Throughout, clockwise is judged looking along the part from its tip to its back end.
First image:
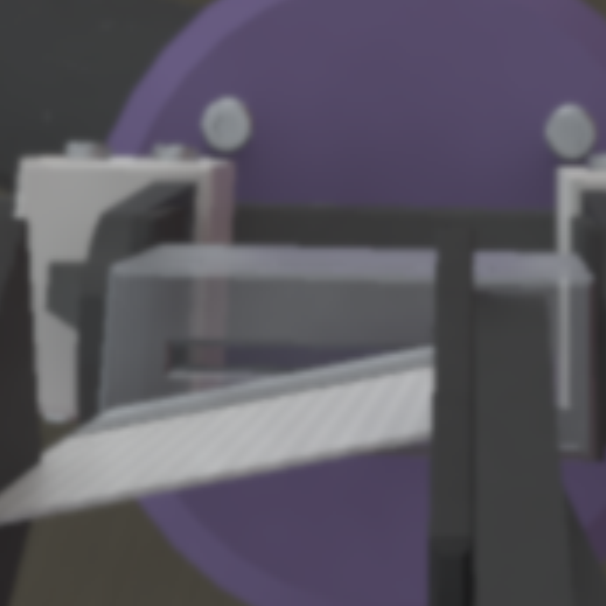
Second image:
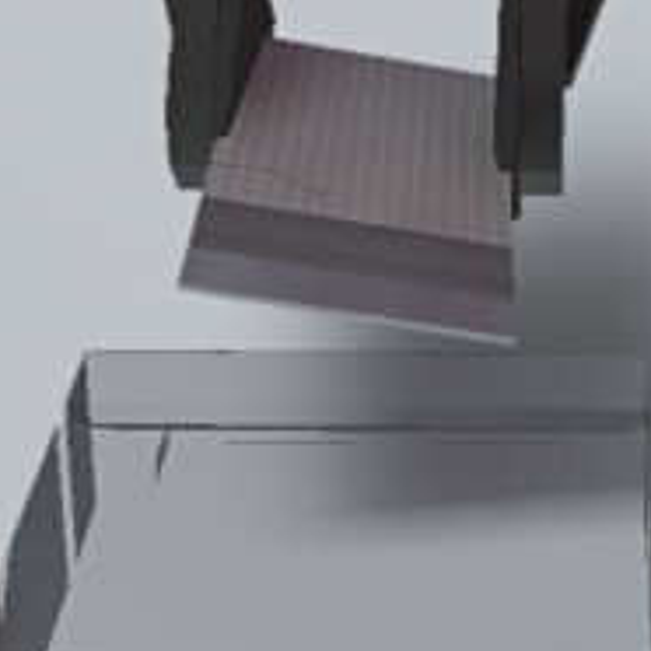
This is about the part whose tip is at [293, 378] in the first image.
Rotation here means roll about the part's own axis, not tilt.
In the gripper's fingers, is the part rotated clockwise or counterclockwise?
Clockwise
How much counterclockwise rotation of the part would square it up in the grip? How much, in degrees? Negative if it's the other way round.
12
